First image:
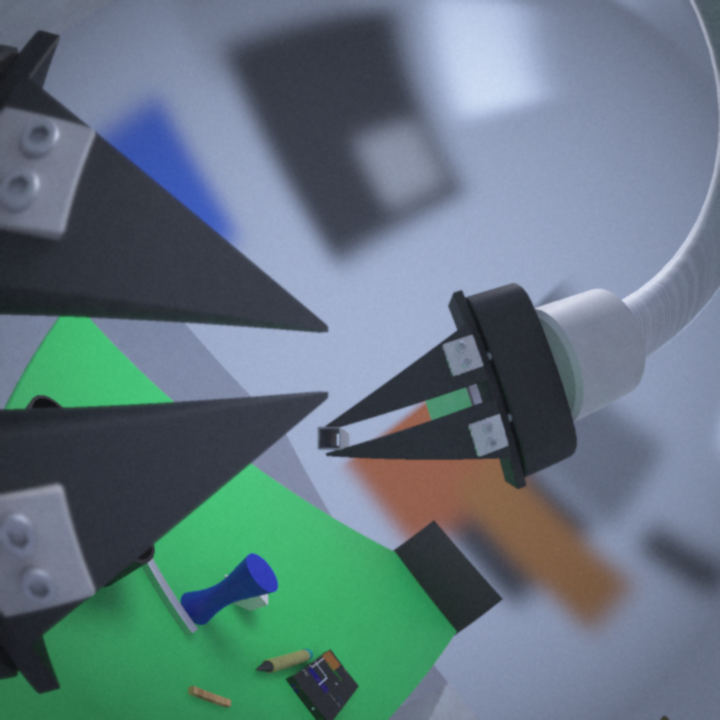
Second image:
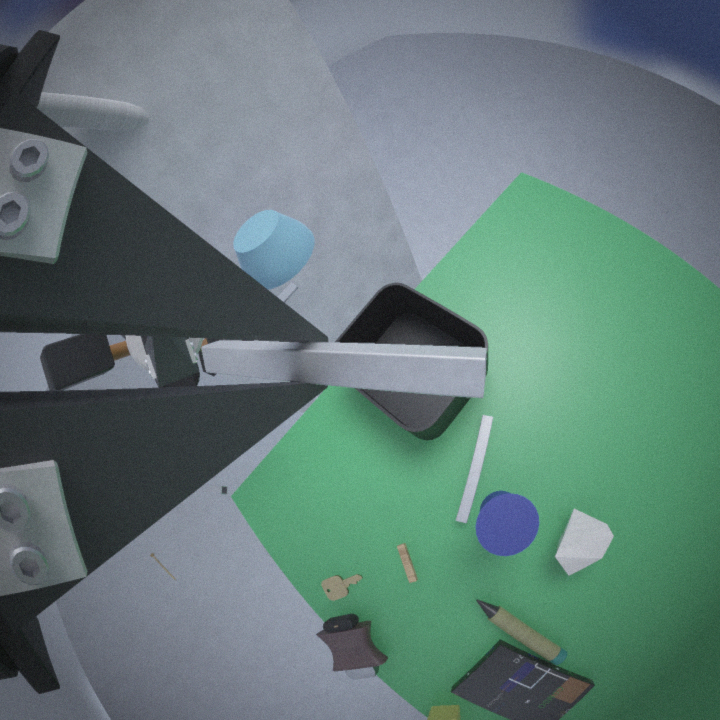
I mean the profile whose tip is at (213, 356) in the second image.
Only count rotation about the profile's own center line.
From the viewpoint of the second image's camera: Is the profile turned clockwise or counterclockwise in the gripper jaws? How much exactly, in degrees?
Counterclockwise, 17°
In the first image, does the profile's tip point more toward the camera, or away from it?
Toward
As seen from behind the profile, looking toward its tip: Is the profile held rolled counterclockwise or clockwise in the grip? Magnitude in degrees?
Counterclockwise, 17°
